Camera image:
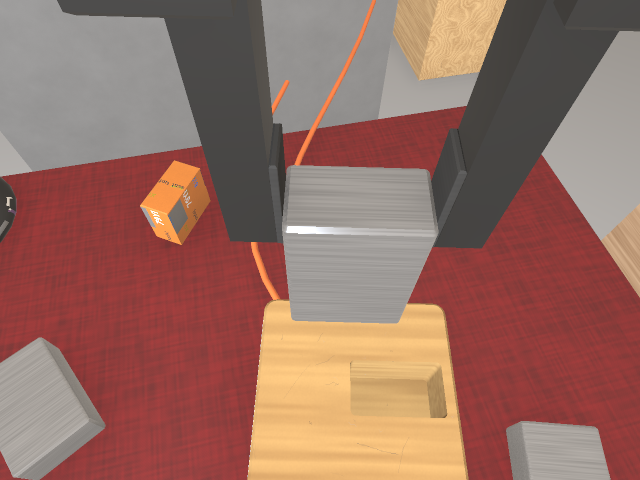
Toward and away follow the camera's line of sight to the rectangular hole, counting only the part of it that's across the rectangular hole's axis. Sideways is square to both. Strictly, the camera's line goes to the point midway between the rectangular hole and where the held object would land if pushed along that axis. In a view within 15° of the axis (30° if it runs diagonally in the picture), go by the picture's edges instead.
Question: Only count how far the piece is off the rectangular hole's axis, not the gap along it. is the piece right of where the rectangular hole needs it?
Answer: no

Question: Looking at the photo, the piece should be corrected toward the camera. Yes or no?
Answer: Yes

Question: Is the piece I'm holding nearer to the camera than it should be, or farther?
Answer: It's farther than it should be.
